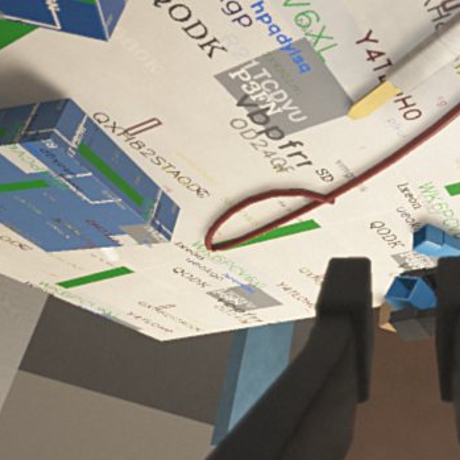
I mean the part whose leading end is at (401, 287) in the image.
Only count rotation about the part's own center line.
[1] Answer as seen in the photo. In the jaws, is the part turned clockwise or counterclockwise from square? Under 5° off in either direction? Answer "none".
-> clockwise
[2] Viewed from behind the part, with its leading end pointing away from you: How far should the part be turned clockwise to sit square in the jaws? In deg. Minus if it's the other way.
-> 20
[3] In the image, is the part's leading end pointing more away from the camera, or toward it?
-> toward
